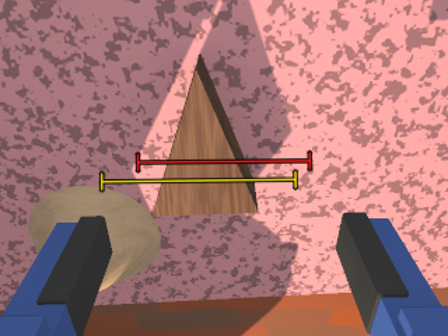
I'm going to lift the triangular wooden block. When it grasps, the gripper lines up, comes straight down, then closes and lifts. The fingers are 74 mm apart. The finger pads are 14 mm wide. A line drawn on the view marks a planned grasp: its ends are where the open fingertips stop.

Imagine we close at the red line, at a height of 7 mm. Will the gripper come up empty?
No.
